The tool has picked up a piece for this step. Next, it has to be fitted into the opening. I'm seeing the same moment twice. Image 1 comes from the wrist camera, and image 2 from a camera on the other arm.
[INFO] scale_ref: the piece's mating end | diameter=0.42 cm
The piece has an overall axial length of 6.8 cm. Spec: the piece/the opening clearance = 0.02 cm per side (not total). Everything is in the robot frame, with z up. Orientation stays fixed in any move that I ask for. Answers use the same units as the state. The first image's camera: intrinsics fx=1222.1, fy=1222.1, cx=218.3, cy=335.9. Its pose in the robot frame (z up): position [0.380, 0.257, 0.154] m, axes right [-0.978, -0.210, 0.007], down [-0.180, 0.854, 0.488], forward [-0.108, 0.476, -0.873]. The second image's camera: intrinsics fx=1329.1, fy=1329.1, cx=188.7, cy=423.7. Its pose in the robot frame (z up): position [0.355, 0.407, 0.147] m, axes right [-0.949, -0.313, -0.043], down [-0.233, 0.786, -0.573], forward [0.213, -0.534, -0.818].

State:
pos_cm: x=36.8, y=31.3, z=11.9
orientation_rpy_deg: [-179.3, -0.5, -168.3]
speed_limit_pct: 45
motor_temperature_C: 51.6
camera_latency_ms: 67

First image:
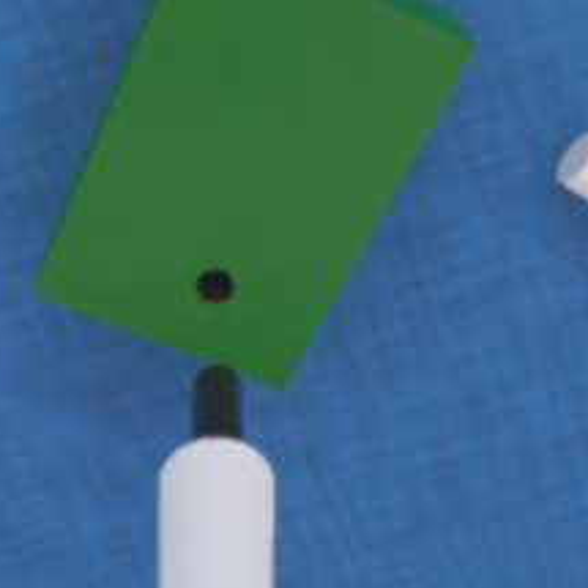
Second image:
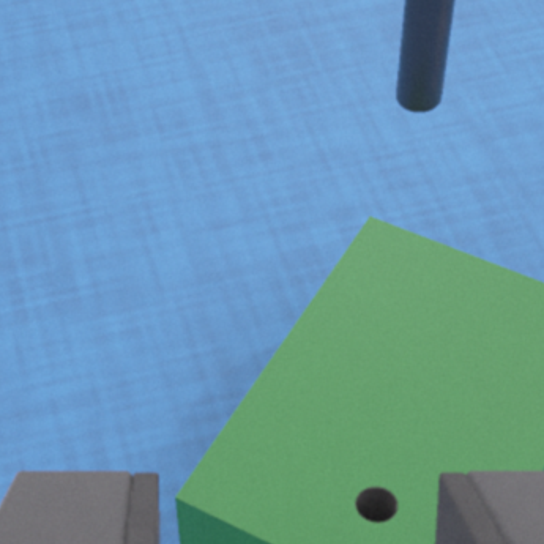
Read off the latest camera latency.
67 ms

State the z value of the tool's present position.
11.9 cm

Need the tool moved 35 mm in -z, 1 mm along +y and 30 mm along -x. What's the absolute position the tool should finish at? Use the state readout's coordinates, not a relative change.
x=33.8, y=31.4, z=8.4
